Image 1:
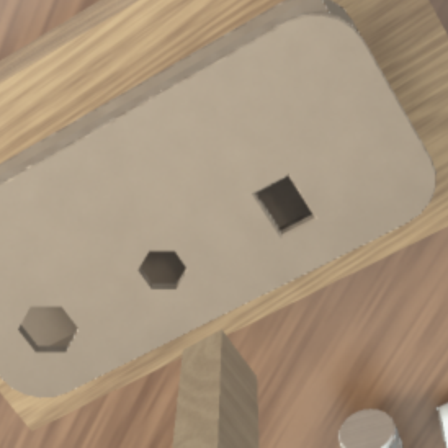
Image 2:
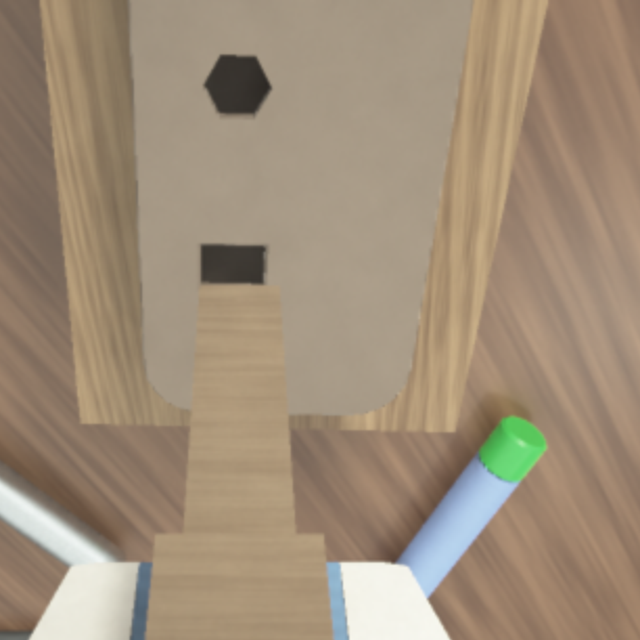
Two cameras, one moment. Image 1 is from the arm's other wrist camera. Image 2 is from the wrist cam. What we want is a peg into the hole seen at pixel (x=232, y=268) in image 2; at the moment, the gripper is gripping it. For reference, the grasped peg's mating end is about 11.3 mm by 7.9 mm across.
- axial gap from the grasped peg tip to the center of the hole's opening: 43 mm
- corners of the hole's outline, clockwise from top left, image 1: (254, 194), (288, 176), (315, 218), (281, 235)
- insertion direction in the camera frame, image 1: [0.03, -0.29, 0.96]
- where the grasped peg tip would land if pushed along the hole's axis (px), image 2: (239, 188)
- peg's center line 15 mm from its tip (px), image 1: (217, 428)
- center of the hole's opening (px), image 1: (285, 206)
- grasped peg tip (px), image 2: (239, 309)
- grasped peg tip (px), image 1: (220, 362)
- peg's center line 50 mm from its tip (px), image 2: (239, 549)
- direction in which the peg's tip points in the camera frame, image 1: [0.03, -0.29, 0.96]
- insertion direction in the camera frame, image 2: [0.00, -0.65, 0.76]
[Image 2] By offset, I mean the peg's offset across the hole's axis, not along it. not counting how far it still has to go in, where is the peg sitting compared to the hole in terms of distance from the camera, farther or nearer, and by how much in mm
nearer, 15 mm
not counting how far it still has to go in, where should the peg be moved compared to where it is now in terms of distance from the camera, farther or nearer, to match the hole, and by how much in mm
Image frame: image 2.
farther, 15 mm
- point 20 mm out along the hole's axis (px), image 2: (232, 322)
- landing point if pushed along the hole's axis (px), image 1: (224, 234)
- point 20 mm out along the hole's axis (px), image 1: (291, 255)
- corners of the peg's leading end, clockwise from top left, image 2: (199, 284), (279, 284), (278, 333), (200, 333)
